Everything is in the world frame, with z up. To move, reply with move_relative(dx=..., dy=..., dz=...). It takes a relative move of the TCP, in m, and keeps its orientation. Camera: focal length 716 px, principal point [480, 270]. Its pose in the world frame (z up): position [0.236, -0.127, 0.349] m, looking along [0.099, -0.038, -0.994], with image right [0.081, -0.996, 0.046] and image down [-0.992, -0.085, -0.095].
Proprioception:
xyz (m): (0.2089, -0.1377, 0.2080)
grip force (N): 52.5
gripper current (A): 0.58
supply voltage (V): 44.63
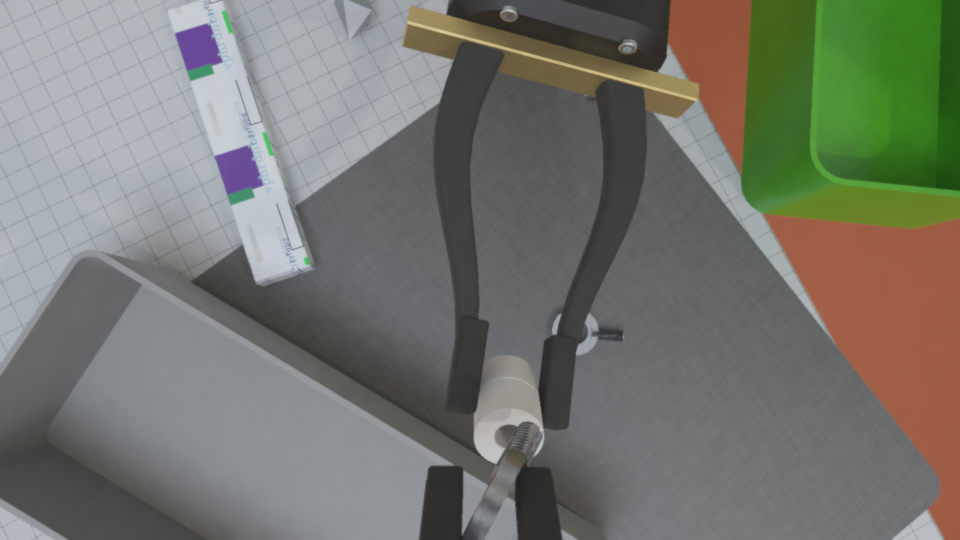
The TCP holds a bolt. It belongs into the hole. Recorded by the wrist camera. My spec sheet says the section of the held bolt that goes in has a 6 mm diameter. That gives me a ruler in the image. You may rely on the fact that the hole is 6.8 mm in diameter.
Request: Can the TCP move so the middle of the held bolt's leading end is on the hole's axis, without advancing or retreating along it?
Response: move_relative(dx=-0.0073, dy=0.0033, dz=-0.0042)
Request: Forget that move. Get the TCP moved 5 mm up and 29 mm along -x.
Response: move_relative(dx=-0.0290, dy=0.0000, dz=0.0050)
